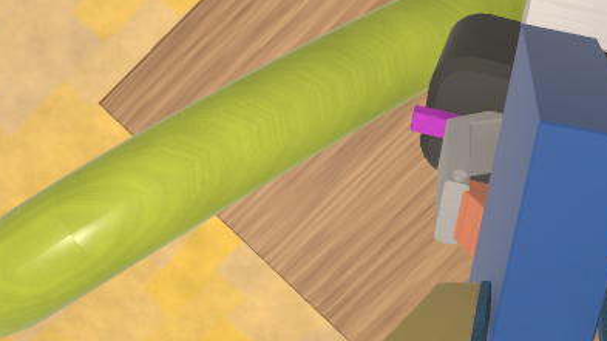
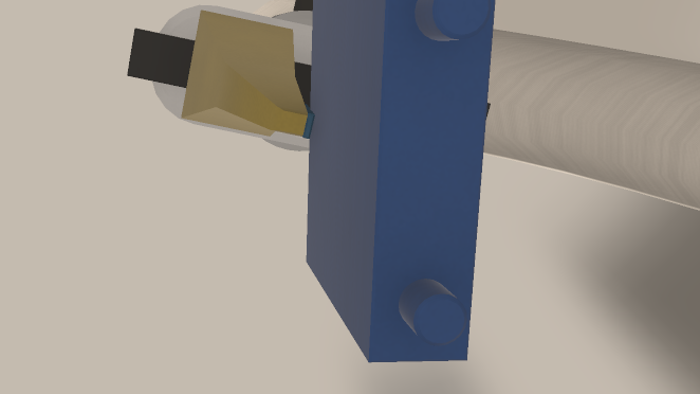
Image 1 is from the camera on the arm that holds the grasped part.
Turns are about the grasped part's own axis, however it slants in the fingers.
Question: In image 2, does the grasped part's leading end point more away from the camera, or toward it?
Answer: Toward
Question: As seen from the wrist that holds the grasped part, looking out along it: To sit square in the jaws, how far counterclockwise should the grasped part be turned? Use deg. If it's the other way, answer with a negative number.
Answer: 11
